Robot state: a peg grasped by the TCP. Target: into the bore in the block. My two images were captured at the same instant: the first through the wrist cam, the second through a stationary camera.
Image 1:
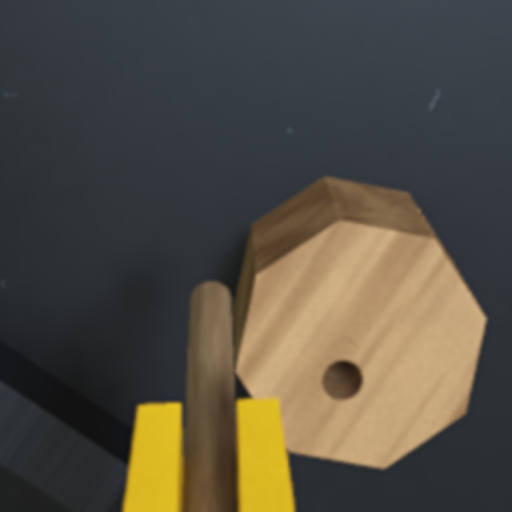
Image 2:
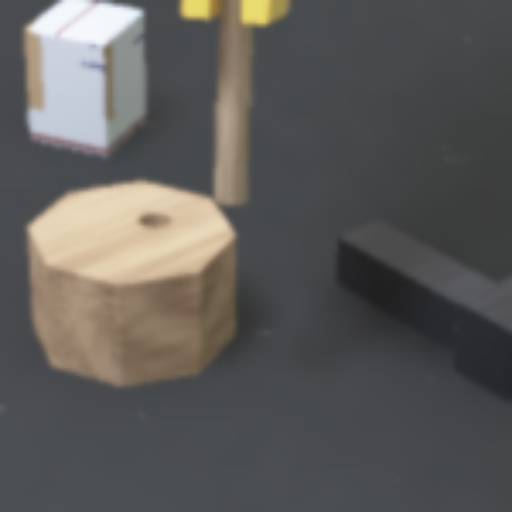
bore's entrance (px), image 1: (342, 381)
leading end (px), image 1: (210, 301)
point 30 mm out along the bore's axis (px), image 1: (365, 475)
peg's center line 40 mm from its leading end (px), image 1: (210, 466)
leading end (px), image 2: (231, 199)
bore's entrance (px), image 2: (154, 219)
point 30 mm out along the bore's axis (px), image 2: (152, 102)
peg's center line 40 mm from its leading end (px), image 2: (236, 18)
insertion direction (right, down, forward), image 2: [0.01, 0.86, 0.51]
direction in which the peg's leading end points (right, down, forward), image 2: [-0.01, 0.91, 0.42]
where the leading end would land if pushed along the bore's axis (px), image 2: (230, 287)
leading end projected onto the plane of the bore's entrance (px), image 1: (211, 250)
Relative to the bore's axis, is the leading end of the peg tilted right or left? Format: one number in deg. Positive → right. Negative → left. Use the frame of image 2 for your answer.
-1
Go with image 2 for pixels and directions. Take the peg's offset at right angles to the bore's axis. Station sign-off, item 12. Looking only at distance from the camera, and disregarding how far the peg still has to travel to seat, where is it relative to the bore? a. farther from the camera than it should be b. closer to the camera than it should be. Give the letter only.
b
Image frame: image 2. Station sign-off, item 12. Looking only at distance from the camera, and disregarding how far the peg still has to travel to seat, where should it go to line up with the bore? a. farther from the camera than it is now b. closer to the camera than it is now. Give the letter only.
a
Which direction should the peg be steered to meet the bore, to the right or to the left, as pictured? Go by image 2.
It should be steered to the left.
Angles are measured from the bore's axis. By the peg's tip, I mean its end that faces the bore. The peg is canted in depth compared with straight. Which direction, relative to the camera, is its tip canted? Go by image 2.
Toward the camera
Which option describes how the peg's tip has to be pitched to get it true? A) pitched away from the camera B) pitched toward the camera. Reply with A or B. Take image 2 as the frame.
A
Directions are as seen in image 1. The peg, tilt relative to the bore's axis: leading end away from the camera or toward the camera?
toward
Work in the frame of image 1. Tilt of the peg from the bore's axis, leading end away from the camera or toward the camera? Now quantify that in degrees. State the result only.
toward, 6°
